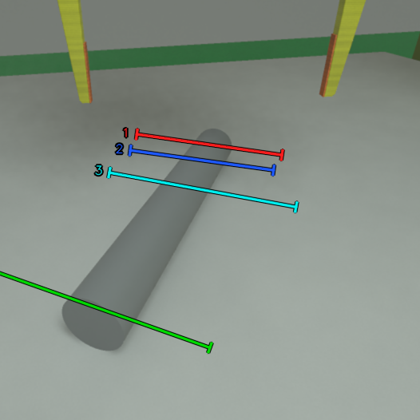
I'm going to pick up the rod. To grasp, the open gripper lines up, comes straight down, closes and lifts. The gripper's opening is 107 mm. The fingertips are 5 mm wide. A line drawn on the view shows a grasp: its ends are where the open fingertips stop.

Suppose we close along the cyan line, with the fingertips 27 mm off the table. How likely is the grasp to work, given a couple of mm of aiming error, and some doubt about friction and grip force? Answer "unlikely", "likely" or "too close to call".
unlikely
